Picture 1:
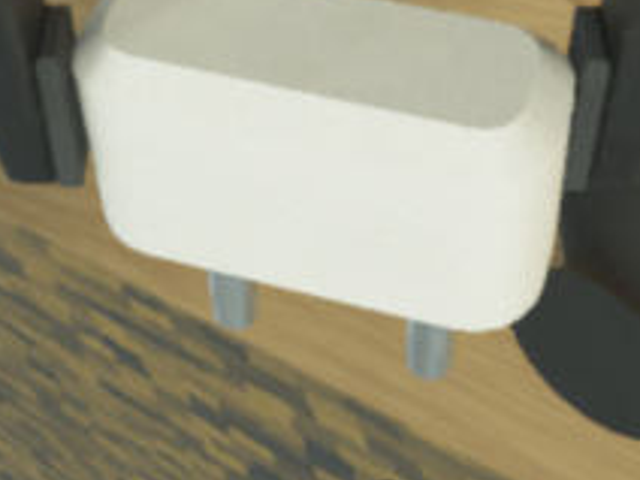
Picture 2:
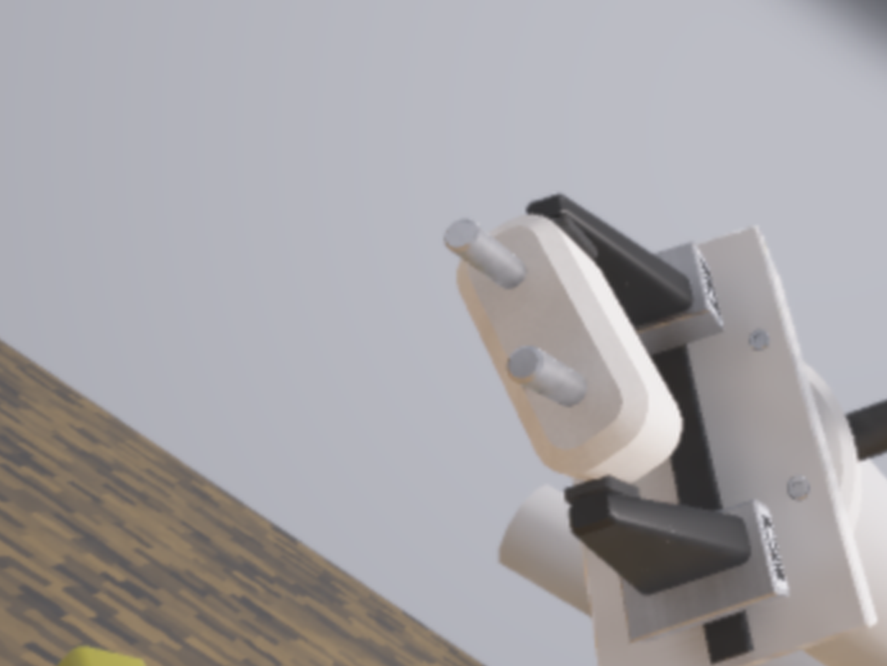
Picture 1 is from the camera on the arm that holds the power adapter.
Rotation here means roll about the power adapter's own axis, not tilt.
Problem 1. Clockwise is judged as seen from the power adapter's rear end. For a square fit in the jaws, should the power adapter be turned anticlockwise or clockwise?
Anticlockwise
